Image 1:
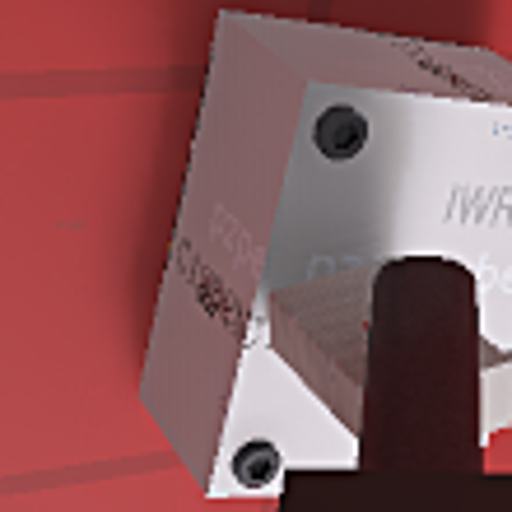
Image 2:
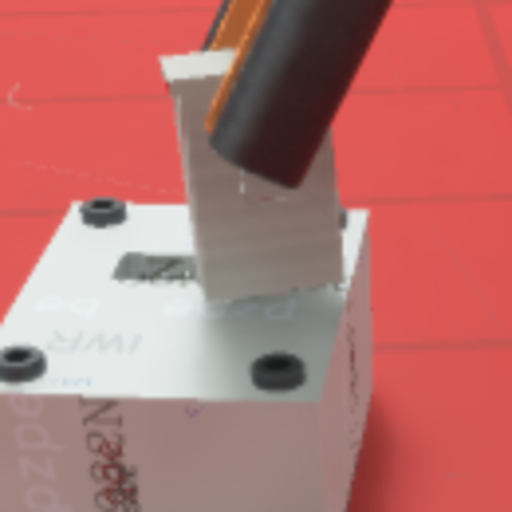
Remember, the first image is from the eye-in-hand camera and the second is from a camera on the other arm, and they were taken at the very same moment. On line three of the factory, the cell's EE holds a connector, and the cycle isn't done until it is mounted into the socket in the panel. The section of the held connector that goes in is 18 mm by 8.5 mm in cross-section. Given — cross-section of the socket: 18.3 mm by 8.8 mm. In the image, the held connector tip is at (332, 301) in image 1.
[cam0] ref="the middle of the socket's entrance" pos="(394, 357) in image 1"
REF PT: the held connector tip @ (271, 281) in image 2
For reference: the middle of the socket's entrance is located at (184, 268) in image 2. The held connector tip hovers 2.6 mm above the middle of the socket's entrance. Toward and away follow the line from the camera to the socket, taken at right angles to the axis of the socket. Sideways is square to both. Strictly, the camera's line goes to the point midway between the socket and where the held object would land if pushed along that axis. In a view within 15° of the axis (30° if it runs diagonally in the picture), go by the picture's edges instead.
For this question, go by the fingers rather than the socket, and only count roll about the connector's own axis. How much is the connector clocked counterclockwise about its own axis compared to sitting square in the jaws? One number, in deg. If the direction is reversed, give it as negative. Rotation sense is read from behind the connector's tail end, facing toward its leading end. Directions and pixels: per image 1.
2
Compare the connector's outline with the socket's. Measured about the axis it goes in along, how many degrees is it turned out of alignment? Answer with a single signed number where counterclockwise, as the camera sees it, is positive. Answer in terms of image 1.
+18 degrees
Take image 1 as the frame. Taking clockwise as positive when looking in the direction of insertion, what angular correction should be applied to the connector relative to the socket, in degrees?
18°
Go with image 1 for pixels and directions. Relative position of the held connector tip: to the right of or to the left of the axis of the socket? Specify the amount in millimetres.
Left, 0.7 mm
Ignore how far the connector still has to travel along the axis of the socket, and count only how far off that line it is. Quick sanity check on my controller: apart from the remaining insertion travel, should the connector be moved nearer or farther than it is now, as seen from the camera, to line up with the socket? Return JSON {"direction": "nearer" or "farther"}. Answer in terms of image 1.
{"direction": "farther"}
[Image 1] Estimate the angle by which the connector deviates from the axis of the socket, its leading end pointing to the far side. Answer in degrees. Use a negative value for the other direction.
-3
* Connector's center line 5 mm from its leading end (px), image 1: (351, 320)
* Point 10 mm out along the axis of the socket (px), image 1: (429, 394)
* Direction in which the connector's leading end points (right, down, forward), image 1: [-0.51, -0.51, 0.69]
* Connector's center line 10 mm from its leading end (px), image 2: (263, 206)
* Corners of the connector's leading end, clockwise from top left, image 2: (197, 278), (334, 259), (347, 284), (206, 305)
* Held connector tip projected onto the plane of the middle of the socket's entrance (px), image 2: (273, 300)
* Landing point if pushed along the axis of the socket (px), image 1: (323, 292)
